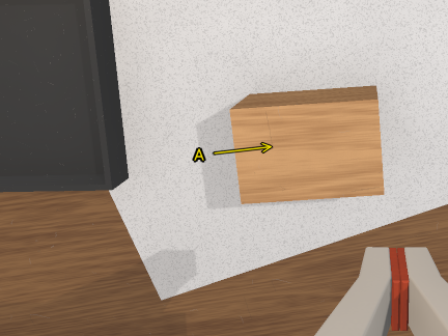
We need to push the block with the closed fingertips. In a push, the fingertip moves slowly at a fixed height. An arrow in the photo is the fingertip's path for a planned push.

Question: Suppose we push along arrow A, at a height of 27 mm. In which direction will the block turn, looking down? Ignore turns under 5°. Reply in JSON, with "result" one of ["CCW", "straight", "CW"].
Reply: {"result": "straight"}
